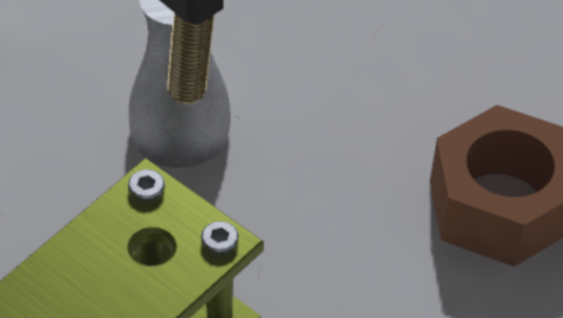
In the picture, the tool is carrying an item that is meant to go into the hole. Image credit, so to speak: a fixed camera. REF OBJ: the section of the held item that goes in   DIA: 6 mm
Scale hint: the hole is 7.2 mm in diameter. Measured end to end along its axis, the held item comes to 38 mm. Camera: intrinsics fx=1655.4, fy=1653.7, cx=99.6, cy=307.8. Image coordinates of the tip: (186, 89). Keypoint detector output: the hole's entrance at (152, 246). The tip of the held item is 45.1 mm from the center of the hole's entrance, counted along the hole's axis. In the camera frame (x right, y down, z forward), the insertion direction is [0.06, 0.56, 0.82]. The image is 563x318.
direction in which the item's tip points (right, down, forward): [-0.02, 0.50, 0.87]
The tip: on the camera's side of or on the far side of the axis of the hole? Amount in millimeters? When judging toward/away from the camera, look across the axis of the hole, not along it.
camera's side, 4.0 mm
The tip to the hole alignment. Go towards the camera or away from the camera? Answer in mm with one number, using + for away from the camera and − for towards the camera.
4.0
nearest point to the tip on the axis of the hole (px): (142, 72)
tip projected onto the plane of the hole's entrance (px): (190, 263)
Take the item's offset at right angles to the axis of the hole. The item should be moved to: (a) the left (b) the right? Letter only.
a
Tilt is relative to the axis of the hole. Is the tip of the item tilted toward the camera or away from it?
away
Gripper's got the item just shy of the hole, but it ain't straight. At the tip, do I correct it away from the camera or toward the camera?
Toward
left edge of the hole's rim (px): (131, 247)
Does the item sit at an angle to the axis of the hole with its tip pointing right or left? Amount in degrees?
left, 4.2 degrees
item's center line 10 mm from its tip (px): (190, 48)
